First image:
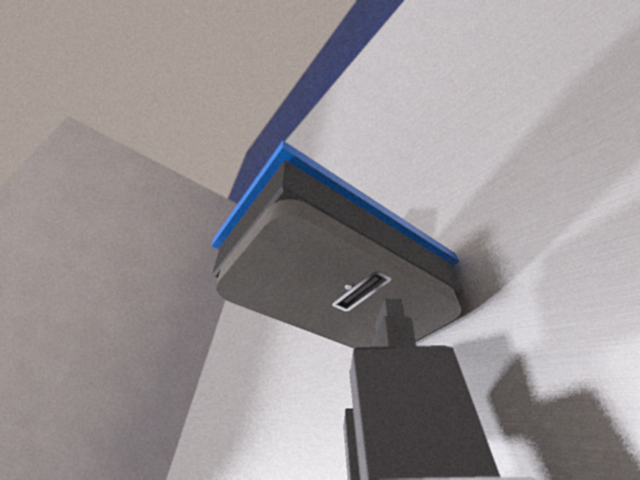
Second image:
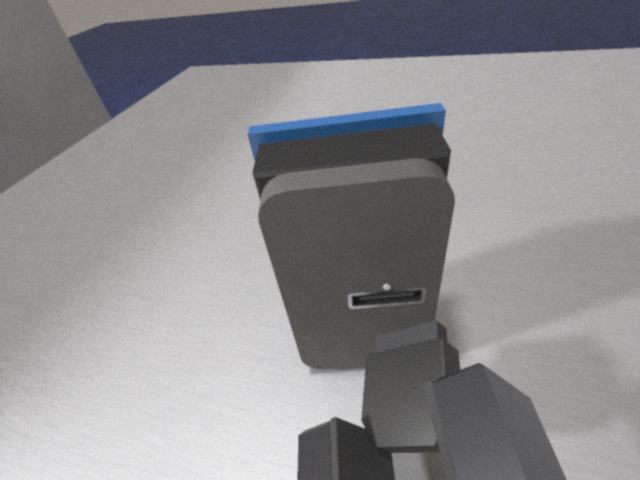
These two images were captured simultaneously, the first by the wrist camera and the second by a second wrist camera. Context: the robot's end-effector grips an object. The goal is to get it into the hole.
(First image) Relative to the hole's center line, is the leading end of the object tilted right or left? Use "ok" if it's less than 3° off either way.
Right
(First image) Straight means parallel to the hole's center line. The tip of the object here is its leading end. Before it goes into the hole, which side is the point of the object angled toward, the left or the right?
It's angled toward the right.
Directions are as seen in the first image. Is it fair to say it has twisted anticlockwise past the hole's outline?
Yes
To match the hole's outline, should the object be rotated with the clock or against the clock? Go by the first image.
with
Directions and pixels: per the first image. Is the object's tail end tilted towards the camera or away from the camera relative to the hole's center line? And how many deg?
Away, 10°
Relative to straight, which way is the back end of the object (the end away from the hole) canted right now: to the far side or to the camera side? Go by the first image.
Far side
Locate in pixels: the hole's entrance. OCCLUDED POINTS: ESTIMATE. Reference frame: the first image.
(360, 292)
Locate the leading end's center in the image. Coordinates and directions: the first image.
(387, 311)
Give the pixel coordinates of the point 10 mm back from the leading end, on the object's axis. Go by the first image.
(391, 342)
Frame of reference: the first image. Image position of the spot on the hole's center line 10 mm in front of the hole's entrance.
(364, 317)
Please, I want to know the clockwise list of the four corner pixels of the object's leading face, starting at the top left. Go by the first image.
(384, 297), (402, 298), (390, 323), (375, 323)
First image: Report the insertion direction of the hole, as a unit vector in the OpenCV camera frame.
[-0.01, -0.68, 0.74]
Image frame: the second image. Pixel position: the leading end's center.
(409, 331)
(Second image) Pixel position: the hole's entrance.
(386, 298)
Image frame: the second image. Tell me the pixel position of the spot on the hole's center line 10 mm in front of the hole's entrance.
(392, 326)
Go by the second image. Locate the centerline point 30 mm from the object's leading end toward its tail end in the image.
(409, 446)
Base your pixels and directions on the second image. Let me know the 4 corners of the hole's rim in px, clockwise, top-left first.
(351, 295), (422, 289), (421, 300), (352, 306)
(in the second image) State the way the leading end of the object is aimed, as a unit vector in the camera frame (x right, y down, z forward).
[0.17, -0.74, 0.66]
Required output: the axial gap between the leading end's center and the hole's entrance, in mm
9 mm
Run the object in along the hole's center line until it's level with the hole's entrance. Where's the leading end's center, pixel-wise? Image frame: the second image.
(403, 307)
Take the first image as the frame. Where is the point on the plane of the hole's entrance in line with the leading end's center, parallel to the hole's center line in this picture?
(382, 290)
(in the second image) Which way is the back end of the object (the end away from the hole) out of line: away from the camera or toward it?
Away from the camera
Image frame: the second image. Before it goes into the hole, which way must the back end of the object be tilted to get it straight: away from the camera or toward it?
The back end must be tilted 3° toward the camera.
